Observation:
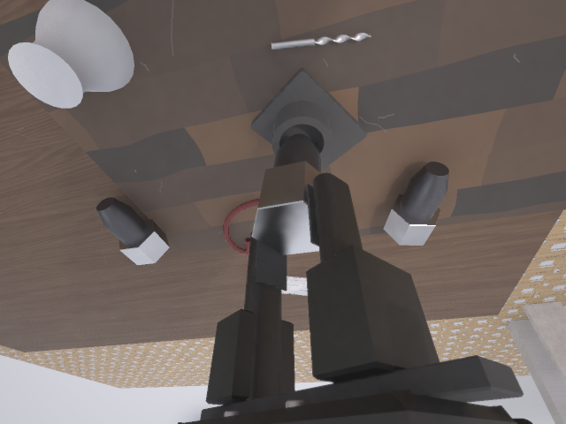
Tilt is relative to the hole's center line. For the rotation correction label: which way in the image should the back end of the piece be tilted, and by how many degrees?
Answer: Right, 3°
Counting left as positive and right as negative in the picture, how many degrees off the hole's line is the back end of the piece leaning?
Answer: 3°
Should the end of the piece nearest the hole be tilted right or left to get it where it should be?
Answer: left
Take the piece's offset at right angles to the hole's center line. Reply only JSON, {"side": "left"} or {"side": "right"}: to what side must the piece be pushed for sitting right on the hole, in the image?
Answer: {"side": "right"}
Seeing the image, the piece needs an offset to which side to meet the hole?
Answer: The right
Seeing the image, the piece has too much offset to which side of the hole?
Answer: The left
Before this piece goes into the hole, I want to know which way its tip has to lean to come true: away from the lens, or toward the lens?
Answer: Toward the lens
